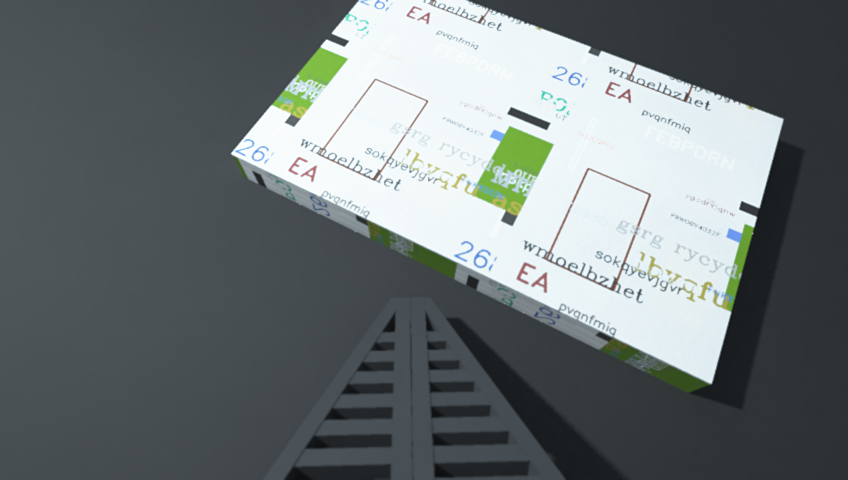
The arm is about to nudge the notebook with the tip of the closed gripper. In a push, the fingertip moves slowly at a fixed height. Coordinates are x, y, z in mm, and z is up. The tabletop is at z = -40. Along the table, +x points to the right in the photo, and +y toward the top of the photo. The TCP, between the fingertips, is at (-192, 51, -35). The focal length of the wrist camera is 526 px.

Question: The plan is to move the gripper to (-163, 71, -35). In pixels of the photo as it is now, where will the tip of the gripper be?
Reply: (525, 234)

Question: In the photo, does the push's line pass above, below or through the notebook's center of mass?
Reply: Below it

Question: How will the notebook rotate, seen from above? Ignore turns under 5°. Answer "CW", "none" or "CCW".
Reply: CCW

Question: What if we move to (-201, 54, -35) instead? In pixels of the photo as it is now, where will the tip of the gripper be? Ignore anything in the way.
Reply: (377, 297)

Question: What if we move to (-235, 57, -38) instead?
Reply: (243, 289)

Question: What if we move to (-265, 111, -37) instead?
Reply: (166, 115)
